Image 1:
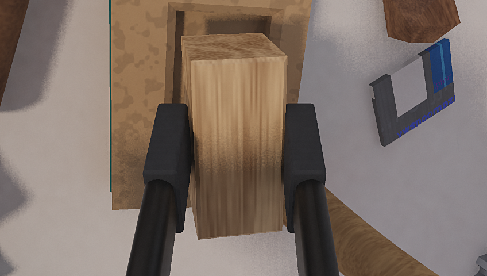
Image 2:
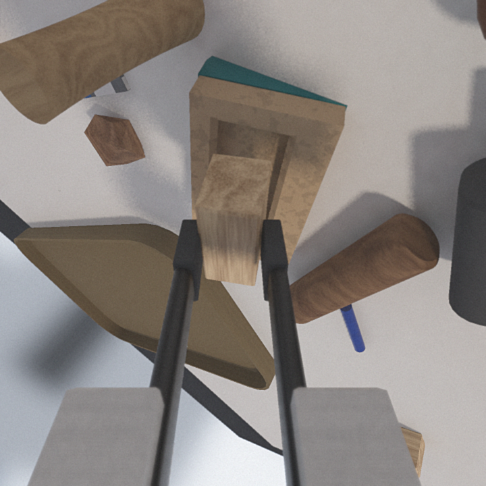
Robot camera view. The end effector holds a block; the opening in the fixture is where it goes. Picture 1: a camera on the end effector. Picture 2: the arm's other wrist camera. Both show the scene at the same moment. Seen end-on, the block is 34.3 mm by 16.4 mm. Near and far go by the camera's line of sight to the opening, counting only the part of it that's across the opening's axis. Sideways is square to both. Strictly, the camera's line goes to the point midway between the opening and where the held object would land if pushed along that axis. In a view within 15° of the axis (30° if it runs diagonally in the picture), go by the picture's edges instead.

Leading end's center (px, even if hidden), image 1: (223, 114)
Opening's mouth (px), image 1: (219, 101)
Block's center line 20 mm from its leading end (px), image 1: (239, 151)
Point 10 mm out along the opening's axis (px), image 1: (228, 117)
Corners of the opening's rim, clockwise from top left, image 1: (177, 12), (274, 17), (256, 177), (169, 179)
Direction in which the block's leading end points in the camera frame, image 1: [-0.18, -0.38, 0.91]
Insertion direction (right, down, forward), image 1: [-0.22, -0.39, 0.89]
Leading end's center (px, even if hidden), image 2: (241, 198)
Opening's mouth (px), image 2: (244, 181)
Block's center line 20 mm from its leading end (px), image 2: (229, 249)
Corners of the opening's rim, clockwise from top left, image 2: (216, 123), (288, 139), (266, 226), (212, 213)
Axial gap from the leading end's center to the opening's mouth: 8 mm
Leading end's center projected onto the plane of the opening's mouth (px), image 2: (246, 182)
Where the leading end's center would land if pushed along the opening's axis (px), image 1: (216, 101)
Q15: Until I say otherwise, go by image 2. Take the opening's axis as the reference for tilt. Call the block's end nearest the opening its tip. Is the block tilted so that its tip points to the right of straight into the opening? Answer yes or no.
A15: no
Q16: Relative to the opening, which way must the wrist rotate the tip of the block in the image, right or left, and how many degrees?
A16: Right, 2 degrees
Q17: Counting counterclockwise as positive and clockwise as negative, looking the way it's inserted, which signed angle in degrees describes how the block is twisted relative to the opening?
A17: 5°
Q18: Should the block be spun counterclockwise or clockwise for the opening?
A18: Clockwise
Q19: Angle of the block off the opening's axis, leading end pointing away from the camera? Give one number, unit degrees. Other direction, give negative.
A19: -1
